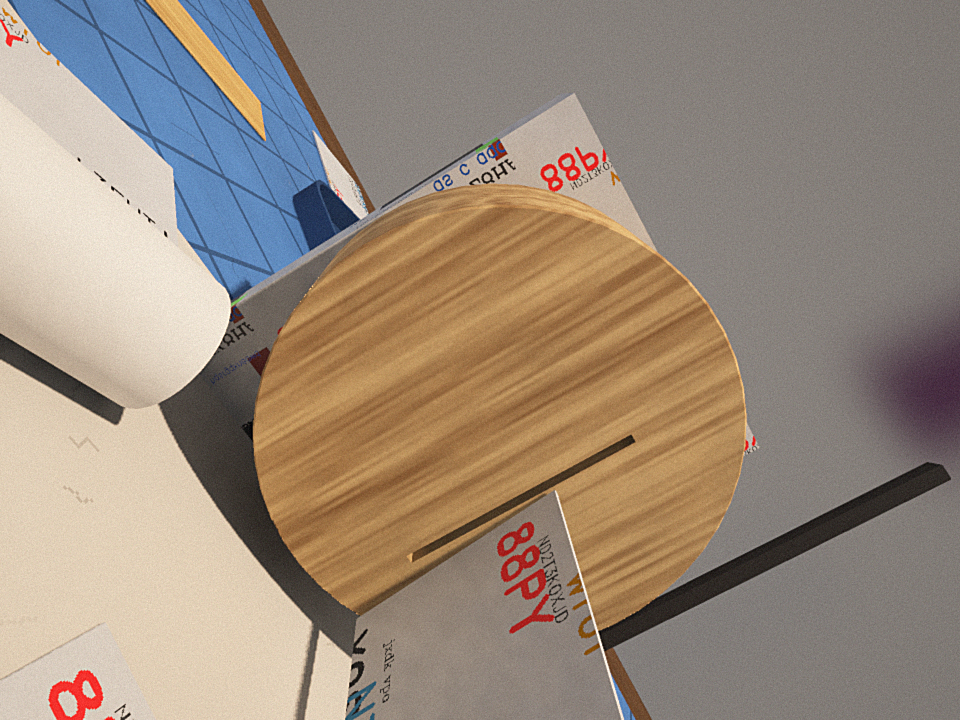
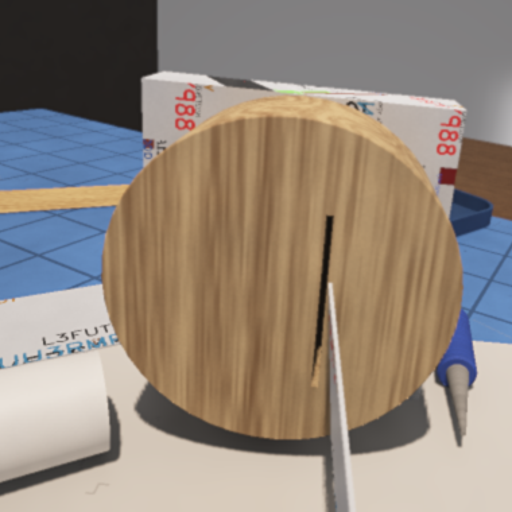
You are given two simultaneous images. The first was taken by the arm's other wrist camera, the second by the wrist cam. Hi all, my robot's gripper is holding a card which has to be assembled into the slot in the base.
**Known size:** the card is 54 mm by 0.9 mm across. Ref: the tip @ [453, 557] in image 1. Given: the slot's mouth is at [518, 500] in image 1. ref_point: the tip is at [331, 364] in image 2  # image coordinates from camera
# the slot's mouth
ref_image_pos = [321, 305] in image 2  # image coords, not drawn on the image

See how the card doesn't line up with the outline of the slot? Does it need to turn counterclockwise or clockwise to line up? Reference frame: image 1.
clockwise

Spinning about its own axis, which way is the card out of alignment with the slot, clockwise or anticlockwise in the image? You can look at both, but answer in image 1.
It's out anticlockwise.
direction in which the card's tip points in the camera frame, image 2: [-0.08, -0.33, 0.94]

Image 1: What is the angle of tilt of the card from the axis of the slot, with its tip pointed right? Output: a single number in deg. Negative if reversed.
-2.0

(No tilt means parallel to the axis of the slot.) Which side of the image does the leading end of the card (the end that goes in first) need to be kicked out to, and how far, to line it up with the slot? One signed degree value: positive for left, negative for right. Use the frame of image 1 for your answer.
-2.0°
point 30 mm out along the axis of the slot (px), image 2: [315, 370]
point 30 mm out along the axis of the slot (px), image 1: [532, 589]

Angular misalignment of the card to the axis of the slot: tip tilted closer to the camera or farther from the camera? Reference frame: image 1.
closer

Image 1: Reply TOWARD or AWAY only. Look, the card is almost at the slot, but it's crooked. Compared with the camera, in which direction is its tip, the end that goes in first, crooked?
TOWARD
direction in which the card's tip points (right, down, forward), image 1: [-0.07, -0.40, 0.91]

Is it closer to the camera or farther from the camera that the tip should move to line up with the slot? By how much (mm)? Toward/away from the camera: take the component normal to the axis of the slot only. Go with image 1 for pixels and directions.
12.6 mm closer

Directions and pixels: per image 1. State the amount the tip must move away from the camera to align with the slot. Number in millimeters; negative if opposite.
-12.6
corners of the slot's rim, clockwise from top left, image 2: [326, 216], [333, 216], [317, 386], [310, 385]
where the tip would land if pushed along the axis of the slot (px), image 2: [331, 363]
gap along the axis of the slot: 0.5 mm
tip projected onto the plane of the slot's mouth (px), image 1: [453, 555]
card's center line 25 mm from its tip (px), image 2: [336, 424]
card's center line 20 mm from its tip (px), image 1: [457, 624]

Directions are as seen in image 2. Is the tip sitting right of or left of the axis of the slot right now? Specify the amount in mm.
4.0 mm right

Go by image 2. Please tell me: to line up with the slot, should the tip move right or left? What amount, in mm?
4.0 mm left

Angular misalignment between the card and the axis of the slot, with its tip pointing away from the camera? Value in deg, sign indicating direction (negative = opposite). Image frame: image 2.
-0.3
